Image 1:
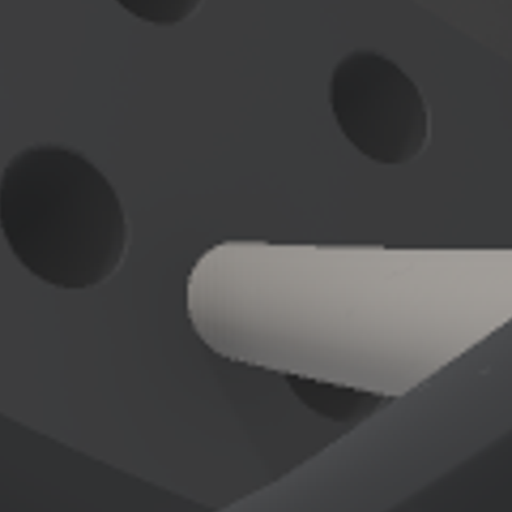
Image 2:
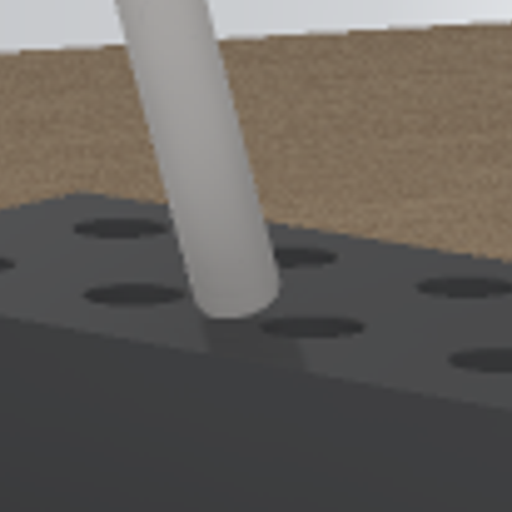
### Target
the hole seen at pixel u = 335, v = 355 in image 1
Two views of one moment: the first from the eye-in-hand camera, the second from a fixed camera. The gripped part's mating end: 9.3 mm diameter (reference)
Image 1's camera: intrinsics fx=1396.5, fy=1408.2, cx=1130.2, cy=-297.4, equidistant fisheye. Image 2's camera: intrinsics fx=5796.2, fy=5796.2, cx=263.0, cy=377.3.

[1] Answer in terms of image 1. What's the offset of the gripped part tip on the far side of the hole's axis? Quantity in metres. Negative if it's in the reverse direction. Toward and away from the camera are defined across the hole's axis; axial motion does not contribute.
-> -0.0071

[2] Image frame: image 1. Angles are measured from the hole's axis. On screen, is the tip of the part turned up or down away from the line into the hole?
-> up

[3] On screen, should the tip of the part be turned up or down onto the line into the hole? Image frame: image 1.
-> down

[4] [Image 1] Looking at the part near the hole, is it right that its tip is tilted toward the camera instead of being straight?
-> No
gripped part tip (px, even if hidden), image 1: [236, 301]
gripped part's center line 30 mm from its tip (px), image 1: [398, 322]
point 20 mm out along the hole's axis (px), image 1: [463, 290]
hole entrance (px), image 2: [313, 326]
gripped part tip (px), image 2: [239, 299]
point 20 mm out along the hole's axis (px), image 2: [312, 140]
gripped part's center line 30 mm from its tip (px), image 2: [173, 50]
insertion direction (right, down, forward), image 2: [0.01, 0.97, 0.22]
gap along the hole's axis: 0.0015 m
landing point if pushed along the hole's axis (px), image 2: [239, 313]
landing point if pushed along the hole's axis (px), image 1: [228, 305]
